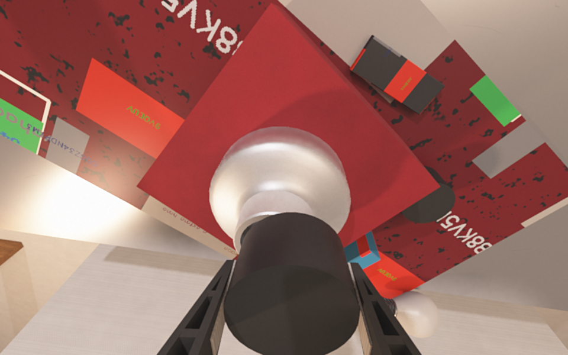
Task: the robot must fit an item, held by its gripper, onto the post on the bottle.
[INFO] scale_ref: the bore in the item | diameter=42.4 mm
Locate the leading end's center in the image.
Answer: (291, 255)
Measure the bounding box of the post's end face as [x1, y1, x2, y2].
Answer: [234, 214, 313, 271]
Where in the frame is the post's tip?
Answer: (273, 245)
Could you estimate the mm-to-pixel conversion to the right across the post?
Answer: 2.0
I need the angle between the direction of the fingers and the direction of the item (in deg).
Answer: 0°
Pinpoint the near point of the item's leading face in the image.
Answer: (296, 211)
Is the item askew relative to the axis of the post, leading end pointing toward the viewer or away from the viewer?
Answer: away
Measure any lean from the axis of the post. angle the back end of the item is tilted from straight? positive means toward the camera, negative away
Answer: +8°
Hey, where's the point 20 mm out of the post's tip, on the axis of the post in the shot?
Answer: (269, 279)
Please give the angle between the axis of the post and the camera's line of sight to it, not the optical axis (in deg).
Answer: 47°
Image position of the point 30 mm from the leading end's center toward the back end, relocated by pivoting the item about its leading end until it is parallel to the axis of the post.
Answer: (288, 321)
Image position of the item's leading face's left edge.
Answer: (240, 251)
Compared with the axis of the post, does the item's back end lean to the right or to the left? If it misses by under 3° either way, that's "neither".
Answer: neither
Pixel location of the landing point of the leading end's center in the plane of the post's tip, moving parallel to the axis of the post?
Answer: (292, 238)
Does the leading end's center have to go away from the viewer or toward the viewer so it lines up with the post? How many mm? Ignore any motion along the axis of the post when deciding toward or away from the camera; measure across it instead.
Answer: away, 5.6 mm
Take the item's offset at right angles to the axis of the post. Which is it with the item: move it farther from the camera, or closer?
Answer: Move it farther from the camera, 5.6 mm.
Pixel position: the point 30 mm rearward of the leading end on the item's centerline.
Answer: (290, 314)
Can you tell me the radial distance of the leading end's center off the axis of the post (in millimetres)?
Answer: 10.6 mm
